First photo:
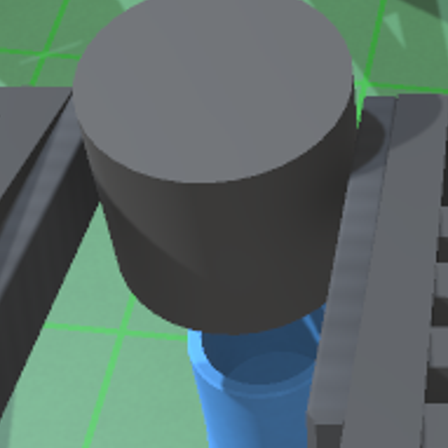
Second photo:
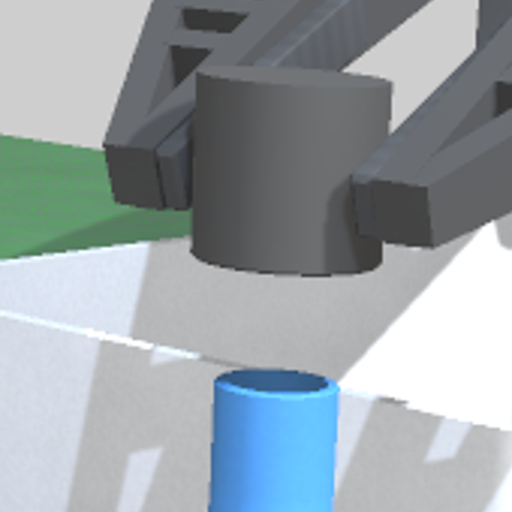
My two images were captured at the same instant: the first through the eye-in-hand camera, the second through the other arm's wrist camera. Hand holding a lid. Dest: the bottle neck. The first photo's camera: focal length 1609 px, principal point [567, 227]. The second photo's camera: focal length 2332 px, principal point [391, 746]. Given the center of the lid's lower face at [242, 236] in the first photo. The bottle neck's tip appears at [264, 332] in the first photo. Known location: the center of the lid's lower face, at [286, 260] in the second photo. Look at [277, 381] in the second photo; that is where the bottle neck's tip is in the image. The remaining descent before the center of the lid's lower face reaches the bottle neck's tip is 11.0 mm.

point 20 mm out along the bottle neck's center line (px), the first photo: [233, 153]
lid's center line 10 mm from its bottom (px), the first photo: [225, 139]
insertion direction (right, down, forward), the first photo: [-0.05, 0.63, 0.78]
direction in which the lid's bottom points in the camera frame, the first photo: [-0.05, 0.62, 0.78]
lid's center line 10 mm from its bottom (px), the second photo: [291, 144]
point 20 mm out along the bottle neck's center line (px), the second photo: [288, 155]
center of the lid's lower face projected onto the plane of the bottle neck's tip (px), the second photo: [280, 383]
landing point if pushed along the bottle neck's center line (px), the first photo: [258, 328]
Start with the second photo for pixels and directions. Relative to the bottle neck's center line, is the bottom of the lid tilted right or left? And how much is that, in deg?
right, 0.1°
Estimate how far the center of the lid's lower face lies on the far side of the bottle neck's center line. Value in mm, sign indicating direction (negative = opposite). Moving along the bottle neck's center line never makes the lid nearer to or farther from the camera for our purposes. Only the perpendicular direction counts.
-0.5
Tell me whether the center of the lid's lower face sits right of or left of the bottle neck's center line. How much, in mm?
right, 0.3 mm
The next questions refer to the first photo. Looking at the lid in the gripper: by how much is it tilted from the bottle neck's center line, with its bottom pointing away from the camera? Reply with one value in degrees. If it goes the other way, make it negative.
0.2
